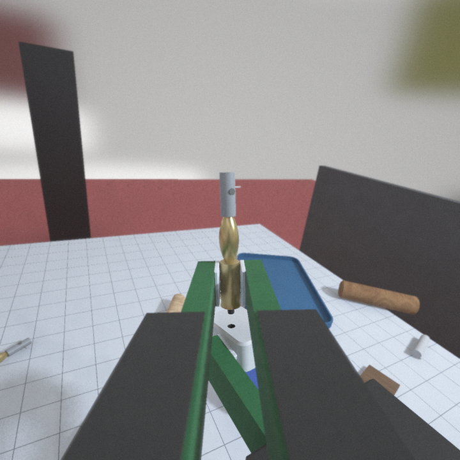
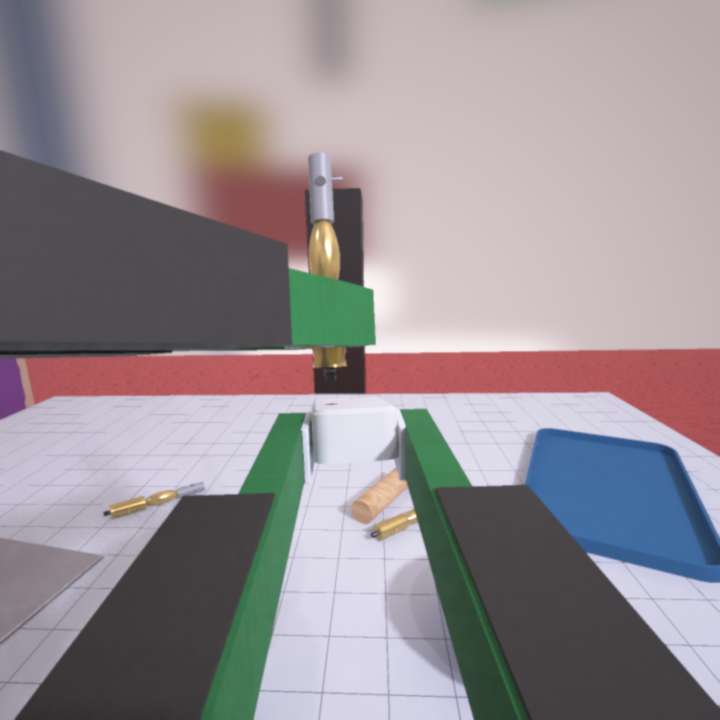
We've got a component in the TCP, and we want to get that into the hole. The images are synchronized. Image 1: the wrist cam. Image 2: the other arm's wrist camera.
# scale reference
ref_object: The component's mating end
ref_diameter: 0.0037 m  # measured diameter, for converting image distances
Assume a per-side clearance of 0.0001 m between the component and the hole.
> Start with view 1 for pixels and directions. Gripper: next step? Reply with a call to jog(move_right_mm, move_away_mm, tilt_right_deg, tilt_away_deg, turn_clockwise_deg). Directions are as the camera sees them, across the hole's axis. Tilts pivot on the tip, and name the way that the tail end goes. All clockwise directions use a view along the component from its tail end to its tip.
jog(0.0, 0.0, 0, 0, 0)
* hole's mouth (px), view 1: [231, 326]
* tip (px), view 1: [231, 312]
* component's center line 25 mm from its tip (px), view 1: [229, 269]
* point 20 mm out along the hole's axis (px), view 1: [230, 292]
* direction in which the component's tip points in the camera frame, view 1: [0.03, 0.98, 0.22]
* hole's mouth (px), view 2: [331, 404]
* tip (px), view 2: [330, 380]
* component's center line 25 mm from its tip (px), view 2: [326, 306]
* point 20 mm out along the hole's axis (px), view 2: [328, 345]
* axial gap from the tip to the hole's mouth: 8.0 mm
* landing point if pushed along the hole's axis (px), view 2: [331, 404]
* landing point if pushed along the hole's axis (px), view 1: [231, 326]
